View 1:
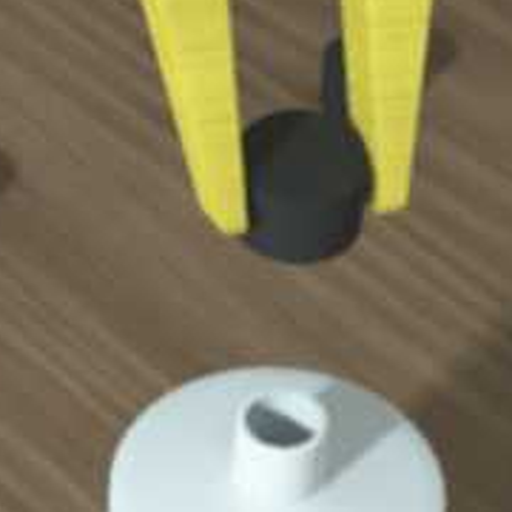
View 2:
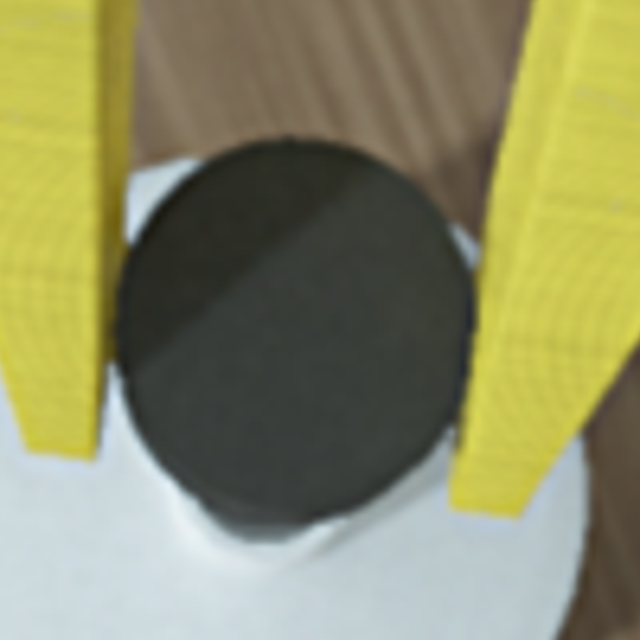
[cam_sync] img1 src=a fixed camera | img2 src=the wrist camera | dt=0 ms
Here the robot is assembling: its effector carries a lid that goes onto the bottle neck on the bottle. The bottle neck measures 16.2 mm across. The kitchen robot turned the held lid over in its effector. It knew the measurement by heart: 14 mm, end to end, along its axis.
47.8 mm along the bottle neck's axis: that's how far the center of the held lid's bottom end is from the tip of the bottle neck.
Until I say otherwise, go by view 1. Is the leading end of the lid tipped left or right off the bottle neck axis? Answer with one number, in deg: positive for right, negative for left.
-2
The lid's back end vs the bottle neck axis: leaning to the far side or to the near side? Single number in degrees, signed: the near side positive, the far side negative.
2
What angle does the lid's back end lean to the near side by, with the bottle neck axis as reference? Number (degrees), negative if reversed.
2
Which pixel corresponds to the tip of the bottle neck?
(282, 419)
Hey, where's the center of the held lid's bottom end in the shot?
(295, 218)
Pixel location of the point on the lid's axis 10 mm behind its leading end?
(301, 173)
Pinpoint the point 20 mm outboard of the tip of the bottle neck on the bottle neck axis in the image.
(288, 339)
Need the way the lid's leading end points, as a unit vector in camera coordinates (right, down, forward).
[-0.04, 0.67, 0.74]
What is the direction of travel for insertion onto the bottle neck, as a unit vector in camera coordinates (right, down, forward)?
[0.00, 0.70, 0.72]
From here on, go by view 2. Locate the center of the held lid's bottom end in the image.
(283, 359)
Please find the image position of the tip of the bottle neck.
(264, 465)
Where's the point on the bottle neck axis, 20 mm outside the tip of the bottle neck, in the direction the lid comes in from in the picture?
(274, 428)
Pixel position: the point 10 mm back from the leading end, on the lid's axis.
(294, 336)
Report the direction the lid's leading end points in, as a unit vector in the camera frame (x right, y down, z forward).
[-0.10, -0.11, 0.99]
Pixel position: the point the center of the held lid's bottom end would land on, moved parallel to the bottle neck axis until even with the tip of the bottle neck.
(258, 464)
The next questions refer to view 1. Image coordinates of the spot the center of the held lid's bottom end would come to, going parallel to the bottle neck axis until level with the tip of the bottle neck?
(279, 420)
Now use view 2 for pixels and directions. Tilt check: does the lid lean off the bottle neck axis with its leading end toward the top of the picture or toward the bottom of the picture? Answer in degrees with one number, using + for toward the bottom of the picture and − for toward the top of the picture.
-3
